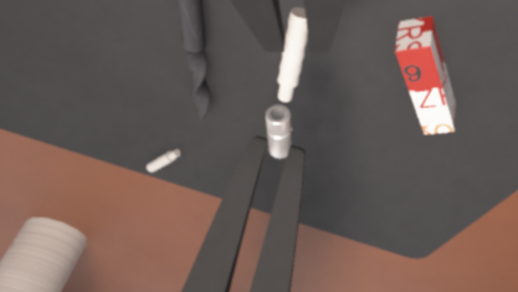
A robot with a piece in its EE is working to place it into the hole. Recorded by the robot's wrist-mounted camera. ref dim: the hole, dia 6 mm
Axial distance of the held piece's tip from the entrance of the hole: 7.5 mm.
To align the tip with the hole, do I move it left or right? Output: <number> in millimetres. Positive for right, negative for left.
-3
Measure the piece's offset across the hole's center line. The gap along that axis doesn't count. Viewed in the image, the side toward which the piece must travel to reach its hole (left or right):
Left
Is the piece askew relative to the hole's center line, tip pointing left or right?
Left
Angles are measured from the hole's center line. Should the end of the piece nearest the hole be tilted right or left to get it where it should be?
right
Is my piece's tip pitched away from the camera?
No.
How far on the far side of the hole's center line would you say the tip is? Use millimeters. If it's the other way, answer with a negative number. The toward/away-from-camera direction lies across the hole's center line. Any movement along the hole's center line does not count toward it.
2
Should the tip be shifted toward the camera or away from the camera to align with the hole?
Toward
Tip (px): [284, 97]
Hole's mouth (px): [278, 113]
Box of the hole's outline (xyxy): [270, 107, 285, 119]
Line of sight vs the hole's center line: 37°
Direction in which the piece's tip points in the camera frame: [-0.25, 0.74, 0.62]
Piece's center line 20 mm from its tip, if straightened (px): [283, 61]
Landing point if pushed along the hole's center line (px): [285, 109]
